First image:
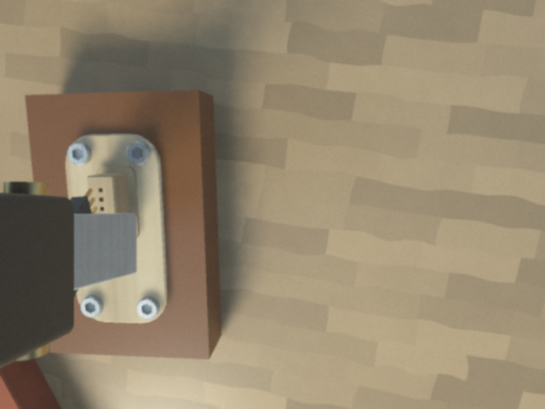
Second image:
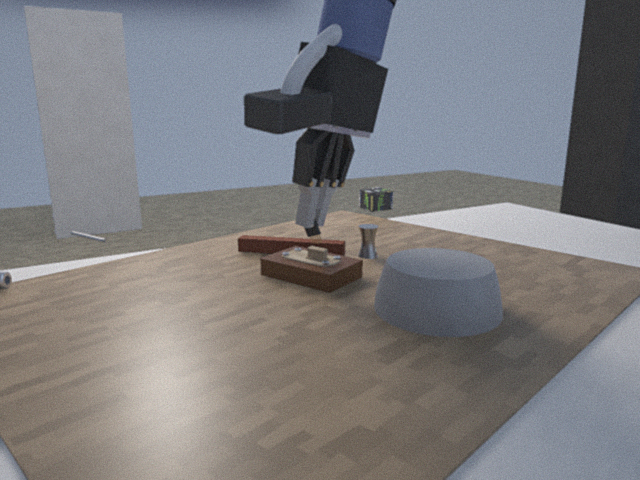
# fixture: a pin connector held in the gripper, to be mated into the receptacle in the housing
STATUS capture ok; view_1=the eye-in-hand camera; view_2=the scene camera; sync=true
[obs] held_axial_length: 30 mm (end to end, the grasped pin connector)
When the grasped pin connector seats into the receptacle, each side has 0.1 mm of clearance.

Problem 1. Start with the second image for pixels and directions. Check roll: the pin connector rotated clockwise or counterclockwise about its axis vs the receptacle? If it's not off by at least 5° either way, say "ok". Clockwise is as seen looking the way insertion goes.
ok
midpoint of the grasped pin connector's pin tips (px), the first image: (95,207)
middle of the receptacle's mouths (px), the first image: (102,208)
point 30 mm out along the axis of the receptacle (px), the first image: (27,232)
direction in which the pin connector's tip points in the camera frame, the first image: [-0.09, -0.44, 0.90]
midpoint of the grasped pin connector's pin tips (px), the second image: (317,243)
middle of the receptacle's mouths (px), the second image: (317,248)
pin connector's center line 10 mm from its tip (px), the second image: (313,233)
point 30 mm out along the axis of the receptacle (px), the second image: (317,216)
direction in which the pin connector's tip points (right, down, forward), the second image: [0.36, 0.91, 0.21]
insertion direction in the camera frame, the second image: [0.00, 0.97, 0.26]
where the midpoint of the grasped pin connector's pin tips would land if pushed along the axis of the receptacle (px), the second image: (317,248)
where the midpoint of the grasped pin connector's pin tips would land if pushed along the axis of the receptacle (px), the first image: (106,204)

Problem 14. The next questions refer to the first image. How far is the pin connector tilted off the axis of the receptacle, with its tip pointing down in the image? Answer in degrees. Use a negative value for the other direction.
-20

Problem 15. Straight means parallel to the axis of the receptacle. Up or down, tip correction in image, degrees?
Down 20°
